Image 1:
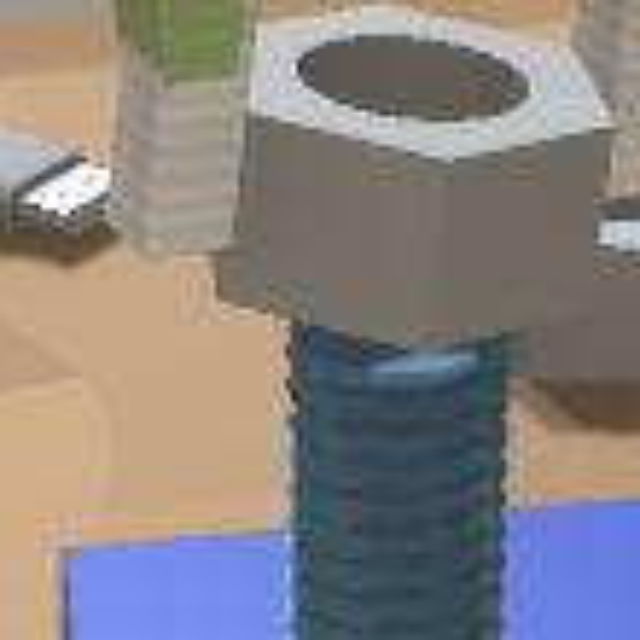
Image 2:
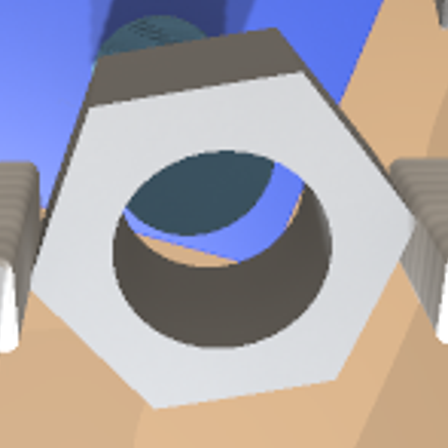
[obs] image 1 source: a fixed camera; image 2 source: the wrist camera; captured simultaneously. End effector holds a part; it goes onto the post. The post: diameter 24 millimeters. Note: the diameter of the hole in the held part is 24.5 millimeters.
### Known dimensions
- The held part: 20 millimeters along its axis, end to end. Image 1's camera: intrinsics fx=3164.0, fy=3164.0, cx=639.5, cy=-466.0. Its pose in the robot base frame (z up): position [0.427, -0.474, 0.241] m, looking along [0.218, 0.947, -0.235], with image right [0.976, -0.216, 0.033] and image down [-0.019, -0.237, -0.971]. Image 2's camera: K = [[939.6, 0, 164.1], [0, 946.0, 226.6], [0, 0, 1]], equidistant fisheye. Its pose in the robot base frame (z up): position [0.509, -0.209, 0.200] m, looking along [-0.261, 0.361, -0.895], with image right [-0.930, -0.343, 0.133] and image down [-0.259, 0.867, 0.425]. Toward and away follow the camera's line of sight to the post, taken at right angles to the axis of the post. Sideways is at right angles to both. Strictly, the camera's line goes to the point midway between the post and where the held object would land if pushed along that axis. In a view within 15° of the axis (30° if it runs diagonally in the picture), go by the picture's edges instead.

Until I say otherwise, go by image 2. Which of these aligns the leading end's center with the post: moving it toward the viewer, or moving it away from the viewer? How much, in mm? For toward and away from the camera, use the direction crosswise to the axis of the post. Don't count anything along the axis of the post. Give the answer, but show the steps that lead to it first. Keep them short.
Image 2: leading end at [211, 183], post at [194, 161]
Image 1: leading end at [390, 261], post at [399, 322]
Let g be the gap along the axis, d the offset away from image 2's camera, and s the offset to the right in image 2
s ≈ 0.8 mm
In image 2 it looks 3.4 mm out along the axis: 0.4 g + 0.92 d - 0.01 s = 3.4
In image 1 it looks 6.2 mm out along the axis: 0.89 g + 0.28 d - 0.37 s = 6.2
Solving: g = 7.1 mm, d = 0.6 mm
Answer: 0.6 mm toward

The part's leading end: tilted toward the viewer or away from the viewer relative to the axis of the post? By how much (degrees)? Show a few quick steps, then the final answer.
If it were straight, the part would be seen about 25° from end-on
It's seen about 23° from end-on
Its back end leans 25 - 23 = 2° toward the viewer, so its leading end points away from the viewer
Answer: 2 degrees away

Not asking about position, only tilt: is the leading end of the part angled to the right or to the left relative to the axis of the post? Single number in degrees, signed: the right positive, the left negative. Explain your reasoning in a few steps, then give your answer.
Leading end at [211, 183]
20 mm back along its center line: [222, 253]
If it were straight, that would be at [242, 252]
The difference has a component of 18.5 px to the left
At about 9.0 px/mm, that's 18.5 / 9.0 = 2.1 mm
Its back end leans asin(2.1 / 20) = 6° that way, so its leading end points to the right
Answer: 6

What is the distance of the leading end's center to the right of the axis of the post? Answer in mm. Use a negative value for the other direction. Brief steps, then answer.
Leading end at [211, 183], post at [194, 161]
Gap along the axis ≈ 7.2 mm
Pushed straight on, it lands at [201, 163]
Its miss has a component of 5.9 px to the right
Scale that way ≈ 7.3 px/mm
Offset = 5.9 / 7.3 = 0.8 mm
Answer: 0.8

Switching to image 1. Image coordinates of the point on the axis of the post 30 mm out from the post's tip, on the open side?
[403, 56]

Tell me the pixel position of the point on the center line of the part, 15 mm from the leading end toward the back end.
[407, 126]

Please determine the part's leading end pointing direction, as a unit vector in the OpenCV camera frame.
[-0.13, 0.98, 0.17]

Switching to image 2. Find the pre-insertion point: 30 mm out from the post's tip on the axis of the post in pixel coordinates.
[239, 263]

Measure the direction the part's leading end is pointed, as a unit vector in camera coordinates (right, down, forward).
[-0.02, -0.43, 0.90]

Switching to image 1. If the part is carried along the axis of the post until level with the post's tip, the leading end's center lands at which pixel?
[389, 323]
